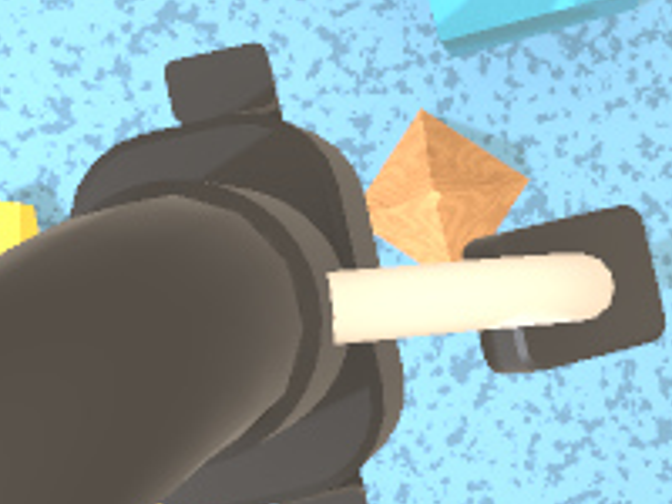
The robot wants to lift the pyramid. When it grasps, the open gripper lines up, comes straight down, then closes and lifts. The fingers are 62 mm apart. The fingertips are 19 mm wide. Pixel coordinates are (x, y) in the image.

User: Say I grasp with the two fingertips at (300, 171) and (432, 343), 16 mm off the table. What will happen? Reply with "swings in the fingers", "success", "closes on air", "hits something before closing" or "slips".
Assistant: closes on air
